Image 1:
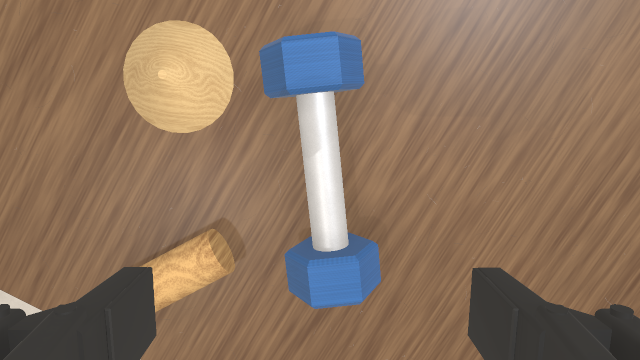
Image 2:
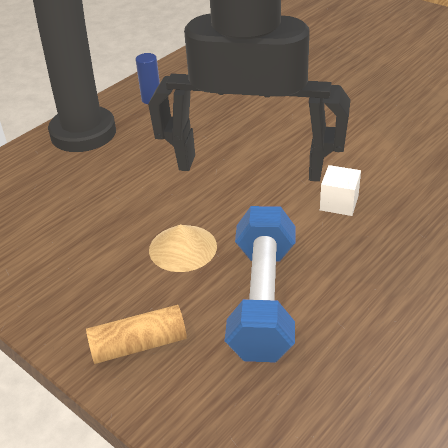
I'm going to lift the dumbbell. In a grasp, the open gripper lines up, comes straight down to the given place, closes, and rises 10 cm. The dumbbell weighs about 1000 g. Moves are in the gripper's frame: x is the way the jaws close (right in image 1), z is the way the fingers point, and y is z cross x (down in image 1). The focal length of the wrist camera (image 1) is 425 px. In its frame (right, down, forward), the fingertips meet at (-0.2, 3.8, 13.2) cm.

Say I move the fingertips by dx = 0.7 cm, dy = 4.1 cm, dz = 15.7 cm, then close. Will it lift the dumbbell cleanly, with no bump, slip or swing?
No.

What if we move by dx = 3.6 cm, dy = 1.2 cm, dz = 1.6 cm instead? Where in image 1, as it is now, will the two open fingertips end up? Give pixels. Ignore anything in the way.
(275, 312) and (550, 312)

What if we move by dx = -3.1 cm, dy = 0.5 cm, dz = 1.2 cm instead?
(76, 300) and (365, 300)
